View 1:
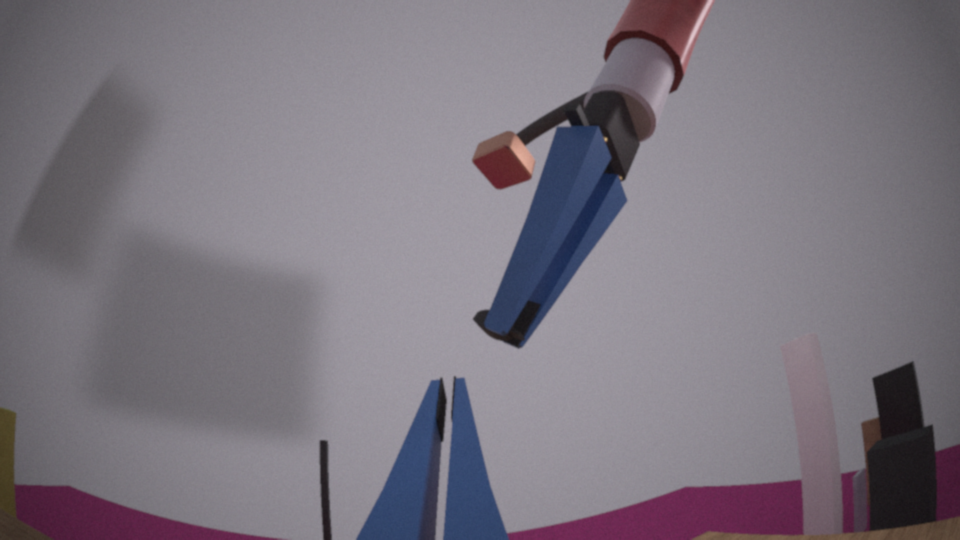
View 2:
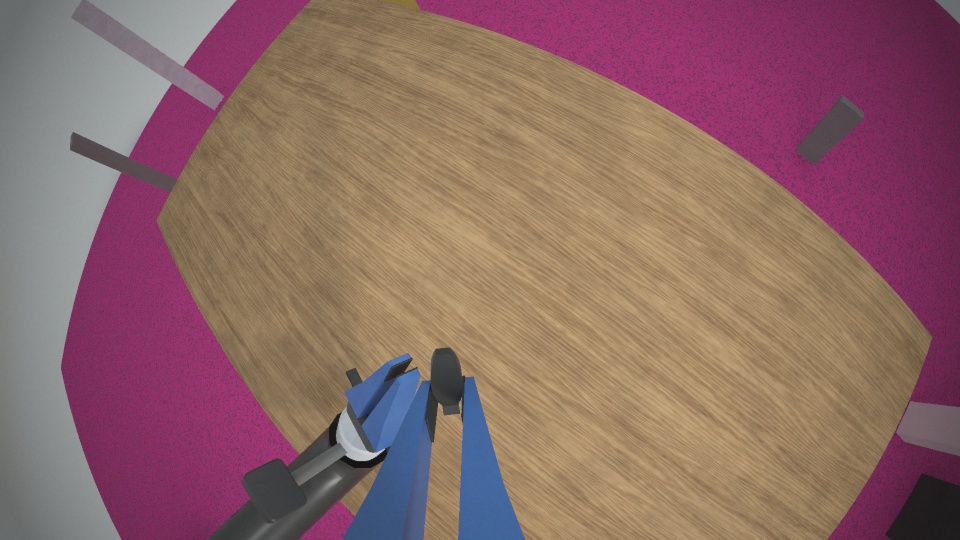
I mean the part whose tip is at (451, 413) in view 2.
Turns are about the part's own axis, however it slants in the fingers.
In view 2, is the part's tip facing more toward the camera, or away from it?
Away
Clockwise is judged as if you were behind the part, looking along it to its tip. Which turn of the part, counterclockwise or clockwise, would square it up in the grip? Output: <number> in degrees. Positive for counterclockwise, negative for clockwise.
-6
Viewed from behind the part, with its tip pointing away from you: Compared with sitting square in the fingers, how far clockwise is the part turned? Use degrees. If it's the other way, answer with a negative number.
-6
